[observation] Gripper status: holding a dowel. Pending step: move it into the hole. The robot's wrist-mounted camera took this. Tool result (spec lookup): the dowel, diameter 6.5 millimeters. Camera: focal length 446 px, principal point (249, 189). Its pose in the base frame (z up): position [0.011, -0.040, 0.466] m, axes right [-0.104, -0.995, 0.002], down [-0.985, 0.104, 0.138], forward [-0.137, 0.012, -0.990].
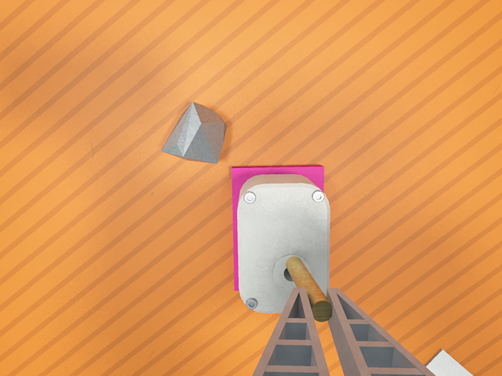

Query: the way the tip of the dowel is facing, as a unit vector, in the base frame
[-0.01, 0.07, -1.00]

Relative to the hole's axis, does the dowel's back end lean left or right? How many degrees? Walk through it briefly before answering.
Tip at (294, 264)
30 mm back along its center line: (309, 290)
If it were straight, that would be at (303, 291)
The difference has a component of 6.8 px right
At about 3.04 px/mm, that's 6.8 / 3.04 = 2.2 mm
Its back end leans asin(2.2 / 30) = 4° that way, so its tip points left
So: 4° right

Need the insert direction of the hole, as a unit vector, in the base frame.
[0.00, 0.00, -1.00]

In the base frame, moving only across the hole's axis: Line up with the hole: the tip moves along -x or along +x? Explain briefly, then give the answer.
Move right ≈ -2.0 mm, along [0.20, -0.98, 0.00]
Move farther from the camera ≈ 8.5 mm, along [-0.98, -0.20, 0.00]
x: -2.0 × 0.2 + 8.5 × -0.98 = -8.7 mm
So: -x

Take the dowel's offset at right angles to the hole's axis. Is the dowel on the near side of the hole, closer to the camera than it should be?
Yes

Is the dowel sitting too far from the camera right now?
No

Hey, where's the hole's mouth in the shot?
(291, 273)

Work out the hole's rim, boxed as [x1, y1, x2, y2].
[283, 265, 299, 281]

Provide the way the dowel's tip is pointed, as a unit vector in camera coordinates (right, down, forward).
[-0.08, -0.12, 0.99]

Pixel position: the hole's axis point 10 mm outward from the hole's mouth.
(294, 281)

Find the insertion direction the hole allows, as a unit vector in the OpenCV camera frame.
[0.00, -0.14, 0.99]

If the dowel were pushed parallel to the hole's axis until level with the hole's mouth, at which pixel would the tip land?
(290, 254)

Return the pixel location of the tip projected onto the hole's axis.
(295, 285)

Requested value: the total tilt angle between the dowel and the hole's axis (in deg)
4
